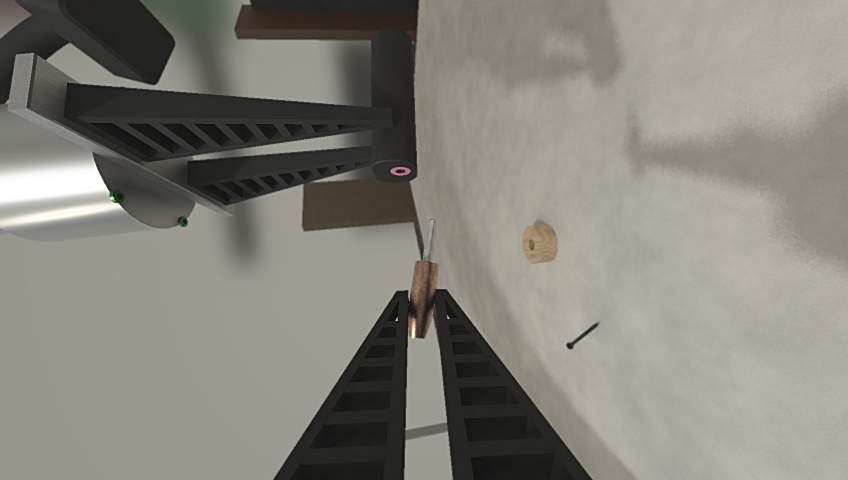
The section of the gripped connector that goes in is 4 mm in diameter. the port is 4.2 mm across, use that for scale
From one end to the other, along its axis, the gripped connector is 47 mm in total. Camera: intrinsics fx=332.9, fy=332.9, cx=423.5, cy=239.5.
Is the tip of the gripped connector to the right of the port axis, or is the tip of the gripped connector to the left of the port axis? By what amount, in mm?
12.9 mm right
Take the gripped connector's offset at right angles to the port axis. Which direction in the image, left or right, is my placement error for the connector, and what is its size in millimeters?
Right, 12.9 mm
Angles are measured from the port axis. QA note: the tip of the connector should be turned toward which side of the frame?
Left
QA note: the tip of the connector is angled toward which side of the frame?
Right
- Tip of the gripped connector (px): (433, 220)
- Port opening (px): (400, 171)
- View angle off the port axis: 66 deg
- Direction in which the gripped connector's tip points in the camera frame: [0.14, -0.97, 0.22]
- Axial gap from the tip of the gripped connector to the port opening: 22.0 mm
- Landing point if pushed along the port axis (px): (431, 169)
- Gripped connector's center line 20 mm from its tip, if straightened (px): (435, 268)
